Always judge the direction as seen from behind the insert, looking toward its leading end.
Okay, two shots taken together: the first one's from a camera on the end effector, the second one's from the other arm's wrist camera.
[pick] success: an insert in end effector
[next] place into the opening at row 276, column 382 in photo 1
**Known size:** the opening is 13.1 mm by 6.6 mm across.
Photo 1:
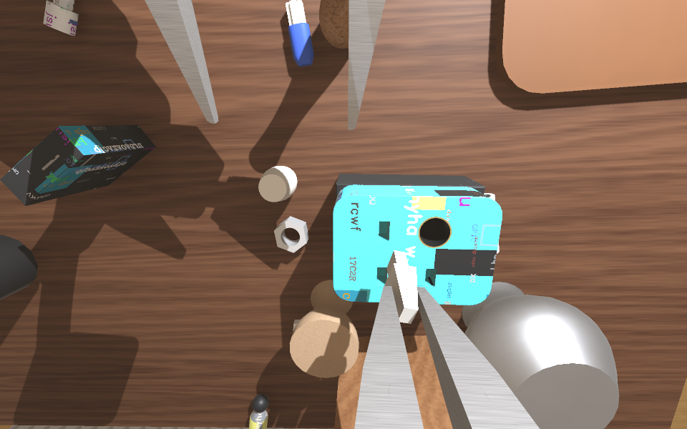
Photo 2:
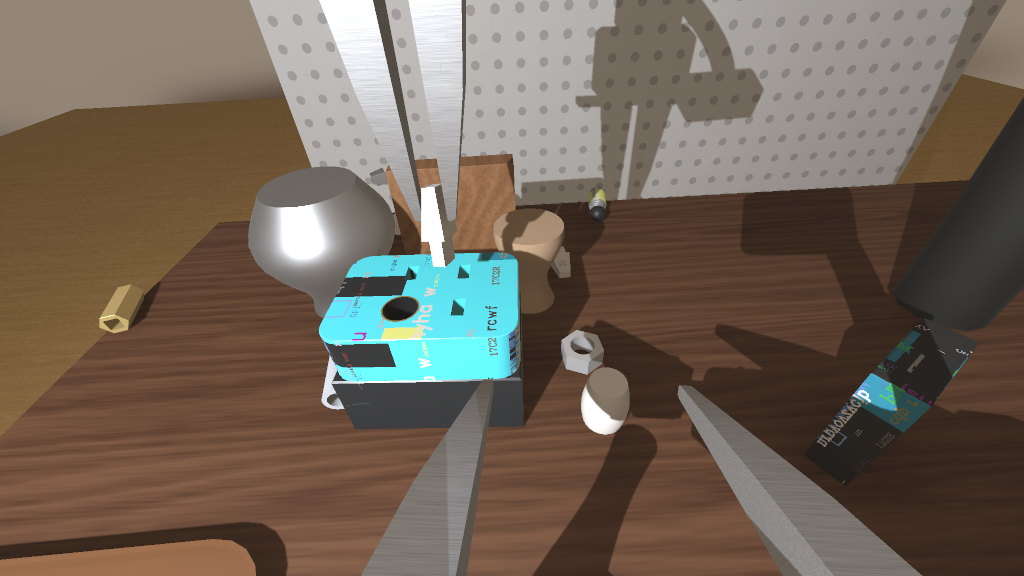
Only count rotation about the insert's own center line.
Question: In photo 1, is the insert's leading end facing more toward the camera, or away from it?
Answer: Away
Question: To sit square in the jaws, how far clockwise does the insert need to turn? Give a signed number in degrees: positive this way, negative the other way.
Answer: -13.5
